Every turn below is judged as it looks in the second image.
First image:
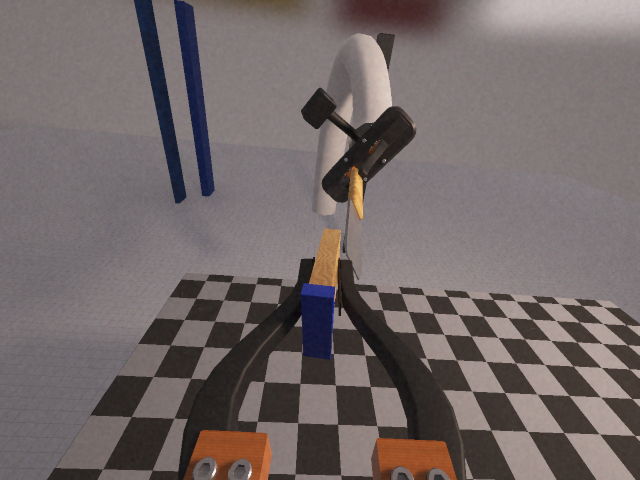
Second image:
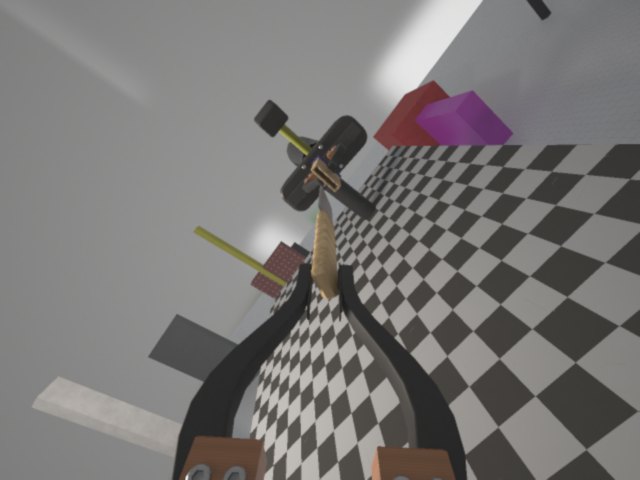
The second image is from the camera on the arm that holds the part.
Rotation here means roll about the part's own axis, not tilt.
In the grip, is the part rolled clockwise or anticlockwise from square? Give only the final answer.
anticlockwise
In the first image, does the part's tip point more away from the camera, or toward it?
toward
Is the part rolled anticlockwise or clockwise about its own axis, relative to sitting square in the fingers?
anticlockwise
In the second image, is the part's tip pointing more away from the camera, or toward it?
away
